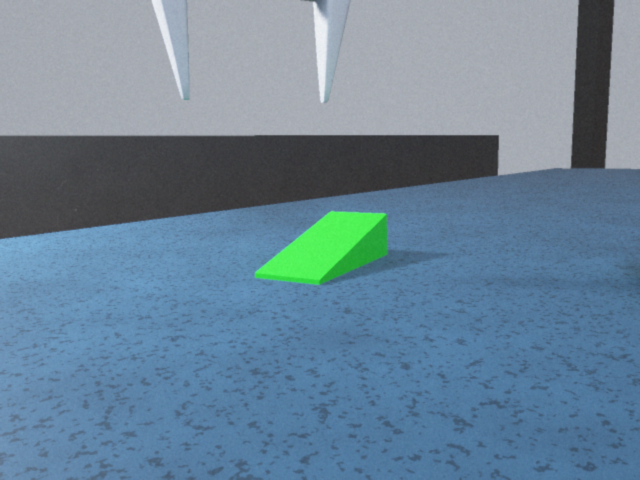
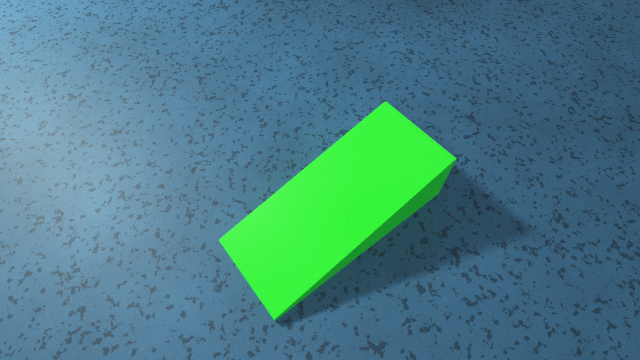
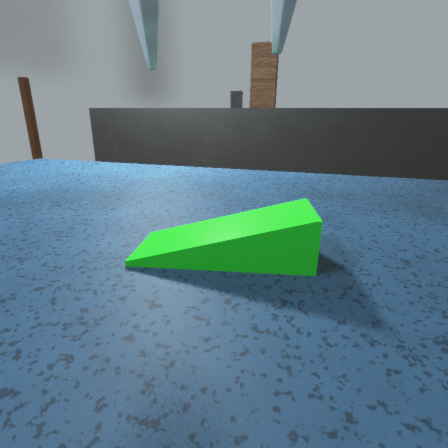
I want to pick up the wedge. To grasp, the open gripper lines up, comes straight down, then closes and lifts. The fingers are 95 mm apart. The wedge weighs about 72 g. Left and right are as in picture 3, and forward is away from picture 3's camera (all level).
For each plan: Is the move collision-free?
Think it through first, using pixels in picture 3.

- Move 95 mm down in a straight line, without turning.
Path of the gripper's tip: (205, 63) to (206, 210)
Height above the table: 110 mm to 15 mm
After 86 mm, a finger hits the wedge at (270, 210).
Answer: No
